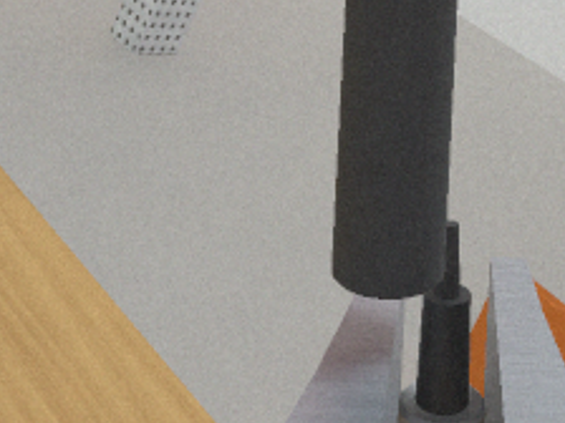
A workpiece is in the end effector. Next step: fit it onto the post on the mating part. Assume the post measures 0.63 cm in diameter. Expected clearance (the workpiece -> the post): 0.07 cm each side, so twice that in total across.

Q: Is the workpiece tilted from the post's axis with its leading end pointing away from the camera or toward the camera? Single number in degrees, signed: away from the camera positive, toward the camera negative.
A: 0
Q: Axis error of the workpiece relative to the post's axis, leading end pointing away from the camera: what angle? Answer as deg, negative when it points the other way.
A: 0
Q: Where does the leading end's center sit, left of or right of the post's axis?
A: Left
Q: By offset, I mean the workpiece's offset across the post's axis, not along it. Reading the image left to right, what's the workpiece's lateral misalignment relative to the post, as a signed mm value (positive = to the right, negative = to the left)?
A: -6.5 mm
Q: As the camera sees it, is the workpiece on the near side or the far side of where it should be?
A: the near side
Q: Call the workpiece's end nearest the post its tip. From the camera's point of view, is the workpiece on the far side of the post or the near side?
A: The near side
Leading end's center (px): (387, 273)
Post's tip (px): (450, 223)
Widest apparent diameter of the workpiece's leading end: 113 px
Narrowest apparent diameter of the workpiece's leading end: 53 px
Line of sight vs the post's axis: 68°
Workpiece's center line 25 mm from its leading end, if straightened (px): (400, 20)
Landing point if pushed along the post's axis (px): (387, 288)
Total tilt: 0°
